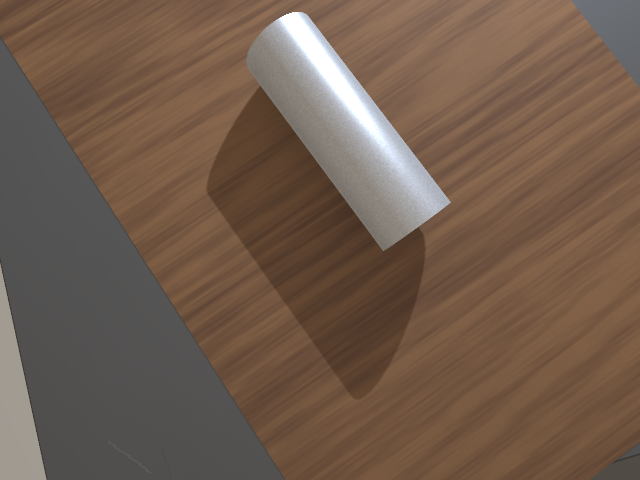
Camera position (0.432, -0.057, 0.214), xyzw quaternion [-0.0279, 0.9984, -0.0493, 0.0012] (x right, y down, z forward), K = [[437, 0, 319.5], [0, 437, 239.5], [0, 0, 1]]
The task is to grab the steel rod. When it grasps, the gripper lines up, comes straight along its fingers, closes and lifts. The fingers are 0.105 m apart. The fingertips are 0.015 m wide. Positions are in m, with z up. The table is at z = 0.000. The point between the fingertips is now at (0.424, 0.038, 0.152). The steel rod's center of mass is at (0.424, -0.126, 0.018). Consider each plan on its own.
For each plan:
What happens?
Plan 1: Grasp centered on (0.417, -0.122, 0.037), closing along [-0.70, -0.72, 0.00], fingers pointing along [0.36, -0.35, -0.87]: It slips out of the fingers as they lift.
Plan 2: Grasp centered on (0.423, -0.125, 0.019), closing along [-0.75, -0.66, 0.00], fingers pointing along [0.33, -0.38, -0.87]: It's held firmly, and lifts cleanly.
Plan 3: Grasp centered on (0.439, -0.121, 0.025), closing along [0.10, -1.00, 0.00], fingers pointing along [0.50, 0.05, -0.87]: A finger hits the steel rod on the way in.
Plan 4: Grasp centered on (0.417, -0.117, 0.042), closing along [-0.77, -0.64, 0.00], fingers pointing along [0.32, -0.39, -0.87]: The fingers miss it, and close on air.
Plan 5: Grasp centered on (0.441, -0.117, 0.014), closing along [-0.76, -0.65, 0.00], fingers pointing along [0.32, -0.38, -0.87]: It's held firmly, and lifts cleanly.
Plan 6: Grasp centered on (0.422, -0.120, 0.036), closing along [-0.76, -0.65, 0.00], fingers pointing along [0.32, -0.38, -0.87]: It slips out of the fingers as they lift.
